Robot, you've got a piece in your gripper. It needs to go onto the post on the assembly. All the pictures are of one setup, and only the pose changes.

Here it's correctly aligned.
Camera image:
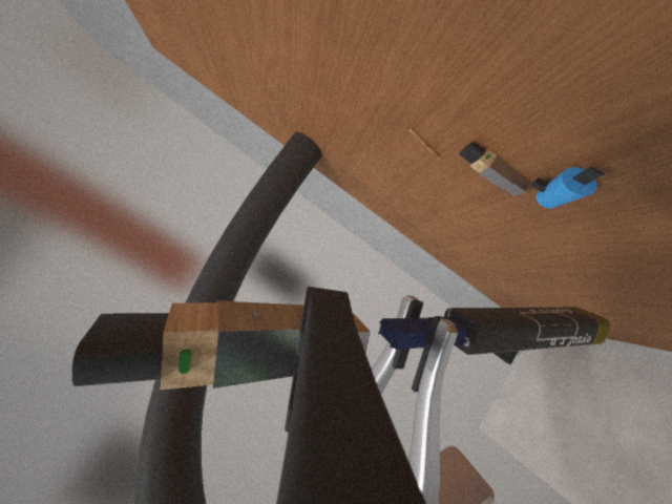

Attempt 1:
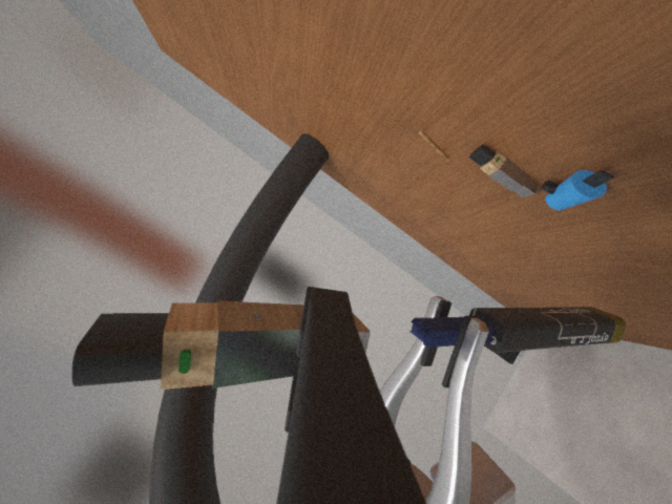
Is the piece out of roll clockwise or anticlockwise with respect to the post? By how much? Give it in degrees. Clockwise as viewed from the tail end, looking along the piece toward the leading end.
0°

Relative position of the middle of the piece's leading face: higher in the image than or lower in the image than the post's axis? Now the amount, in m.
0.0000 m

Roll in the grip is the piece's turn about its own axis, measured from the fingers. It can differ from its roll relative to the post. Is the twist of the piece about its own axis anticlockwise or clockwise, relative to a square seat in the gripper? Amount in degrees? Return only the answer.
0°

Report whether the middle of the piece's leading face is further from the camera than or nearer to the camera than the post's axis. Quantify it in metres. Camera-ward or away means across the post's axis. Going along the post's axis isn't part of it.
Nearer, 0.0001 m
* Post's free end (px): (418, 332)

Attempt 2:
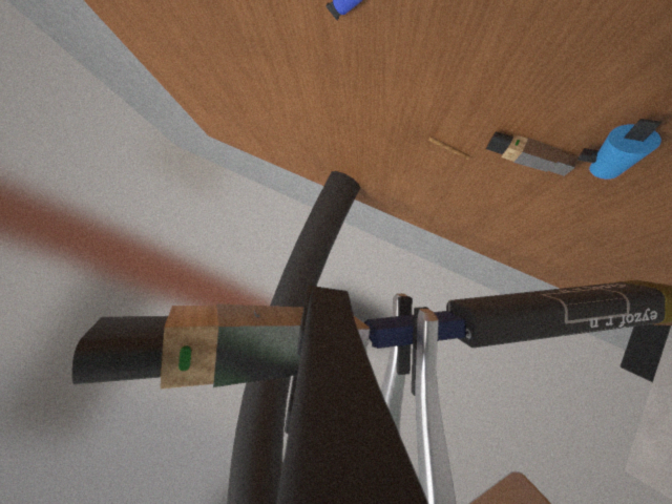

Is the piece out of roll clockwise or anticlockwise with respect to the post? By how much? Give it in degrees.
Clockwise, 3°

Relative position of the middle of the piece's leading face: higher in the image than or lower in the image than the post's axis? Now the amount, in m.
Lower, 0.0001 m

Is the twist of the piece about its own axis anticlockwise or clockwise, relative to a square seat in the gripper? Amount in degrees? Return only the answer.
Anticlockwise, 7°
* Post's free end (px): (368, 333)

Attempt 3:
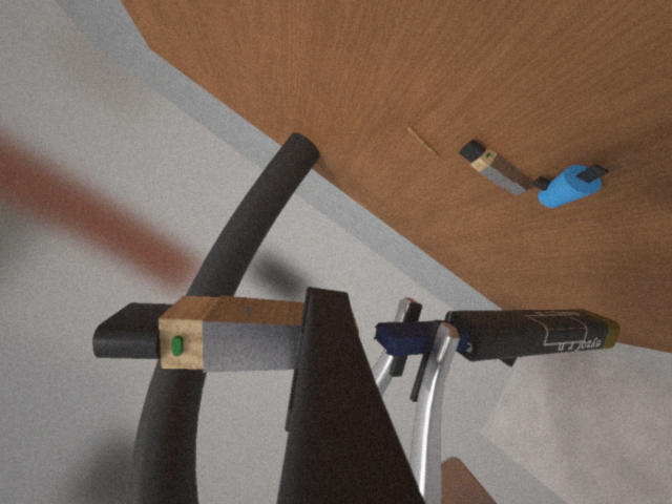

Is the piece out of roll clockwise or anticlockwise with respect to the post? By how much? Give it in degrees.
Clockwise, 1°

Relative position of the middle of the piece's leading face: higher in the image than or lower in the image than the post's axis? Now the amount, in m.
Higher, 0.0016 m

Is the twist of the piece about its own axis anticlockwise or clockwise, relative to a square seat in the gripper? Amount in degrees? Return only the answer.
Clockwise, 1°

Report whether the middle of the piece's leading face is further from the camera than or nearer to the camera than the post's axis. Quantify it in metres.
Further, 0.0030 m
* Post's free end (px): (381, 338)

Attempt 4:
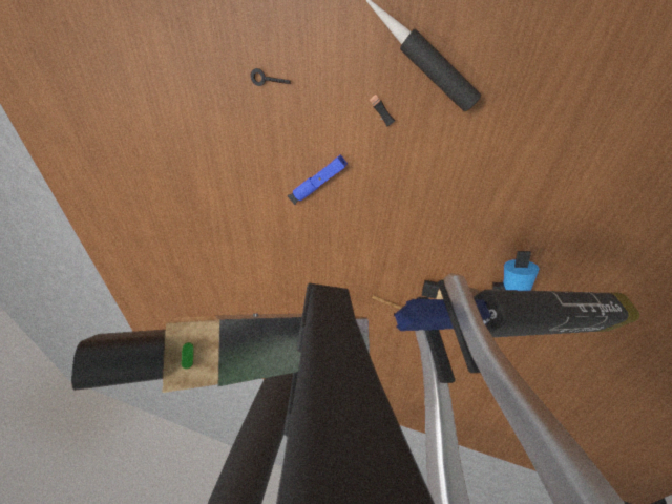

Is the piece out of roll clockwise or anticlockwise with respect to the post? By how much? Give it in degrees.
Clockwise, 27°

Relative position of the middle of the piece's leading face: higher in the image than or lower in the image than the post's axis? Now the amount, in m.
Lower, 0.0054 m

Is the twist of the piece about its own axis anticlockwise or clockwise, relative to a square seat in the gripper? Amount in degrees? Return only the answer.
Anticlockwise, 23°

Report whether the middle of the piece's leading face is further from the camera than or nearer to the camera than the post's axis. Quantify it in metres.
Further, 0.0129 m
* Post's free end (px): (402, 315)

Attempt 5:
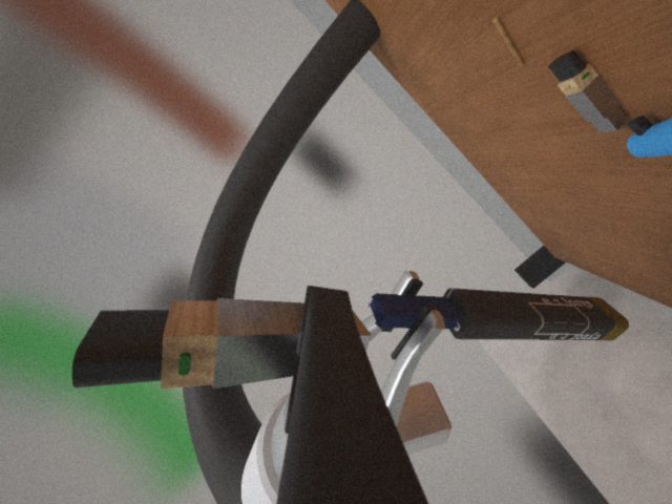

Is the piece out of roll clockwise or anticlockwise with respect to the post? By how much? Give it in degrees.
Anticlockwise, 17°

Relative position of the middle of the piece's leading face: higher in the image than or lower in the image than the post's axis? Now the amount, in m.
Lower, 0.0085 m

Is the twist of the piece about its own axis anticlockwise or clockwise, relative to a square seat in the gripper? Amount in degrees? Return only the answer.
Clockwise, 6°

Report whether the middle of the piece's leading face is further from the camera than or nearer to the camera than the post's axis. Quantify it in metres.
Nearer, 0.0019 m
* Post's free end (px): (374, 309)
